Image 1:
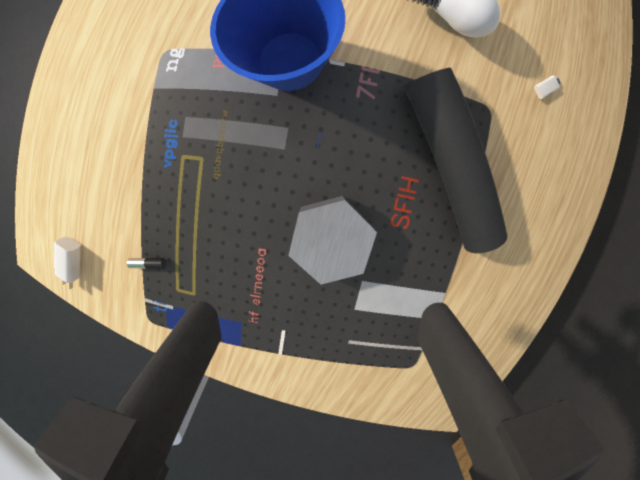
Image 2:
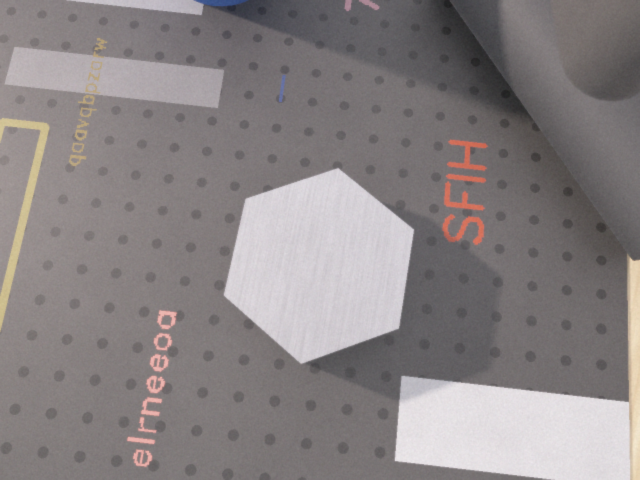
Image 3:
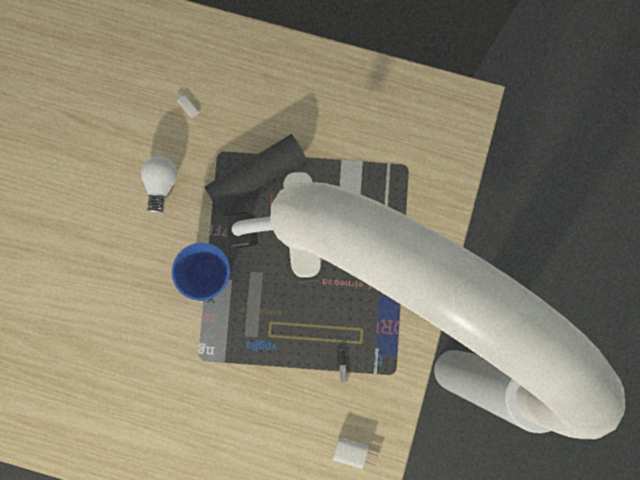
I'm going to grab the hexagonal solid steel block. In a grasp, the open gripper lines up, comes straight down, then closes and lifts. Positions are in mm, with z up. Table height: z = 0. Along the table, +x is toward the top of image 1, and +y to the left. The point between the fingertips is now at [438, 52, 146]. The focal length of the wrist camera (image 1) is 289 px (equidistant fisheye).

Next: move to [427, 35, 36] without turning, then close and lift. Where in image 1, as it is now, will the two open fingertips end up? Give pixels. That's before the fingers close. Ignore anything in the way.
[290, 254] and [393, 254]

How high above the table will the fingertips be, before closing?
36 mm

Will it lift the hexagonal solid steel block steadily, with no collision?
No.
